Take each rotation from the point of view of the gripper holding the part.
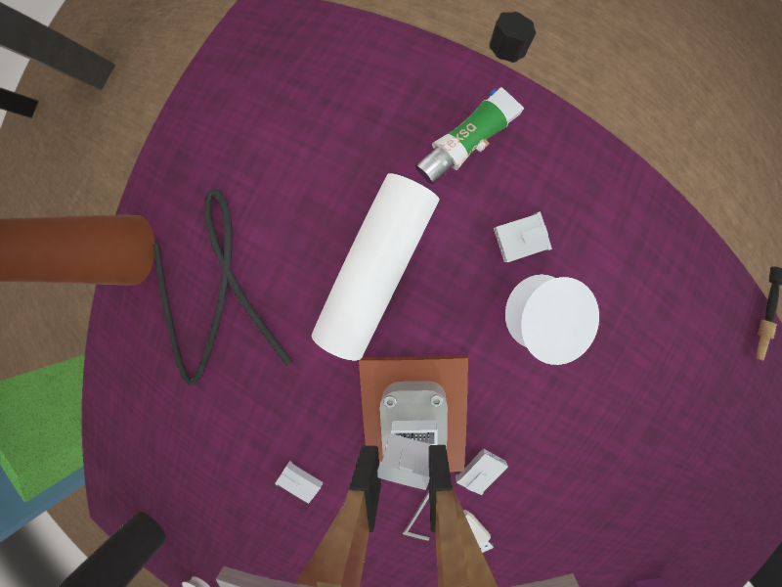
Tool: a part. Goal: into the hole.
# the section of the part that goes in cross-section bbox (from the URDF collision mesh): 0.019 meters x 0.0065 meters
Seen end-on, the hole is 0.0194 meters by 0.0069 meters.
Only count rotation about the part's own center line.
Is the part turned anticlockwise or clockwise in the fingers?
clockwise
